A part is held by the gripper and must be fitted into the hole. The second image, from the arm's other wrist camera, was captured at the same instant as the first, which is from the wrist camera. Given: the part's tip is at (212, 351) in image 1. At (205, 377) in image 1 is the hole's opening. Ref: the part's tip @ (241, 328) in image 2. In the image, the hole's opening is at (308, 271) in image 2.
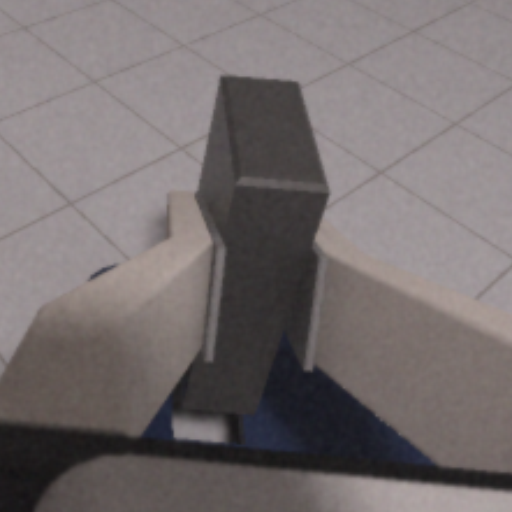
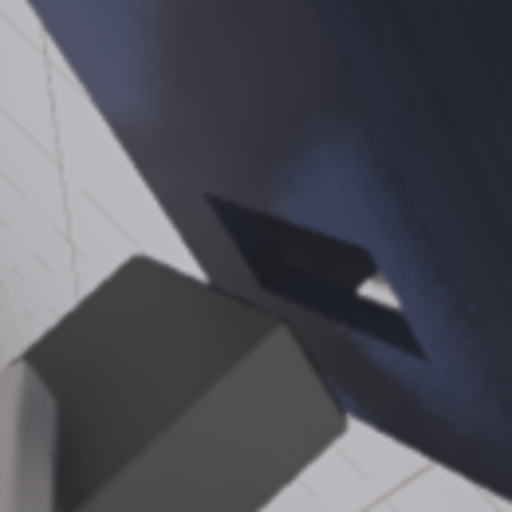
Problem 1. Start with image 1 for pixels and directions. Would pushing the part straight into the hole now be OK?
Yes. It's lined up and straight, so guide it straight in.
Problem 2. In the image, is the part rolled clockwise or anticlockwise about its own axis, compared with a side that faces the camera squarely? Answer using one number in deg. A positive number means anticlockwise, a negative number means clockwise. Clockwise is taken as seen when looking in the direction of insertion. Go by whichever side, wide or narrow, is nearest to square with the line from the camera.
15.9
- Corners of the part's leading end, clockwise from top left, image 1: (181, 298), (235, 303), (248, 413), (186, 407)
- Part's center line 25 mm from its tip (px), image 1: (234, 266)
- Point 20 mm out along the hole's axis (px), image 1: (220, 315)
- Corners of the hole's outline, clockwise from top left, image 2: (201, 191), (367, 248), (430, 363), (262, 289)
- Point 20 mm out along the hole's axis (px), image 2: (154, 409)
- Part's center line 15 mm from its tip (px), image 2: (125, 433)
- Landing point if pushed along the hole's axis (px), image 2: (306, 269)
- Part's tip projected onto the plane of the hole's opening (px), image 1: (206, 377)
